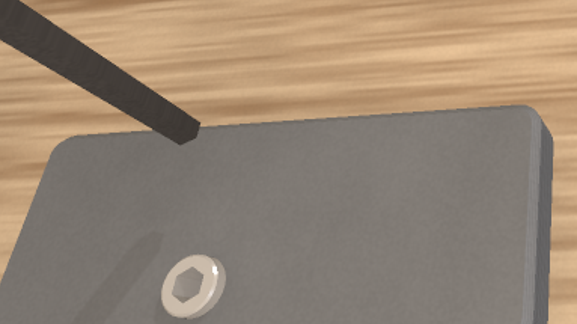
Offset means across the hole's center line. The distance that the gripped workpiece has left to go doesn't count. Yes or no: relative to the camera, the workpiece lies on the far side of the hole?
Yes

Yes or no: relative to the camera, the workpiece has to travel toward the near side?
Yes

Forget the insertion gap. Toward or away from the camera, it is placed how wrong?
Too far away from the camera

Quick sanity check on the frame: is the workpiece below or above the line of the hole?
Above

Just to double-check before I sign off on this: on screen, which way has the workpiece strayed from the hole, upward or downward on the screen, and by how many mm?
Upward, 23.1 mm

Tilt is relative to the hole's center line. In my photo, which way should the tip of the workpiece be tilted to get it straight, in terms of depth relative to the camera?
Toward the camera
